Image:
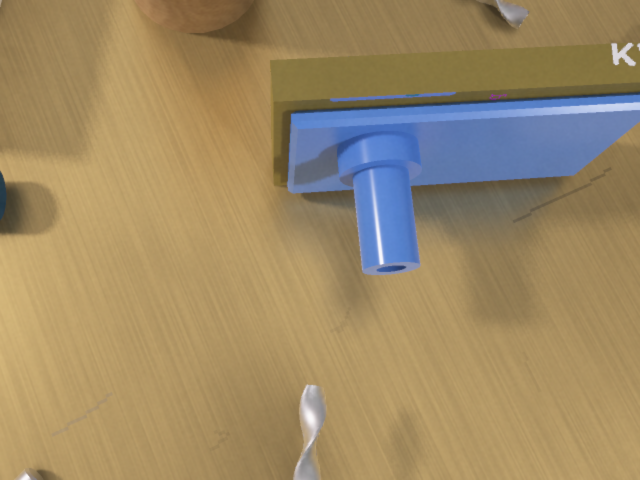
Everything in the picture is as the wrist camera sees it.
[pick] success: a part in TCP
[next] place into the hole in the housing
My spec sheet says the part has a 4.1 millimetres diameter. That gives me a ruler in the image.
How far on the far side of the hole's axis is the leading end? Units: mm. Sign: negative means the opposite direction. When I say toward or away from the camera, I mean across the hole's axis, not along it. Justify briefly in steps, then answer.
Leading end at x=314, y=386, hole at x=391, y=268
Gap along the axis ≈ 15.6 mm
Pushed straight in, it lands at x=306, y=283
Its miss has a component of 6.7 px away from the camera
Scale that way ≈ 1.26 px/mm
Offset = 6.7 / 1.26 = 5.3 mm
Answer: +5.3
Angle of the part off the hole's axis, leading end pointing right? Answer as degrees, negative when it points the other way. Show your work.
Leading end at x=314, y=386
10 mm back along its center line: x=309, y=456
If it were straight, that would be at x=320, y=456
The difference has a component of 11.5 px left
At about 6.88 px/mm, that's 11.5 / 6.88 = 1.7 mm
Its rear end leans asin(1.7 / 10) = 10° that way, so its leading end points right
Answer: +10
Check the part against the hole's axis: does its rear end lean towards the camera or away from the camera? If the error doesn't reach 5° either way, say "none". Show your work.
If it were straight, the part would be seen about 88° from end-on
It's seen about 86° from end-on
Its rear end leans 88 - 86 = 2° towards the camera, so its leading end points away from the camera
Answer: none
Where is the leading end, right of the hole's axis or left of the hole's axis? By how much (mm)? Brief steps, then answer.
Leading end at x=314, y=386, hole at x=391, y=268
Gap along the axis ≈ 15.6 mm
Pushed straight in, it lands at x=306, y=283
Its miss has a component of 86.1 px left
Scale that way ≈ 6.66 px/mm
Offset = 86.1 / 6.66 = 12.9 mm
Answer: 12.9 mm left
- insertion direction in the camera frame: [-0.09, -0.97, 0.24]
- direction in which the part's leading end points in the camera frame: [0.08, -0.96, 0.28]
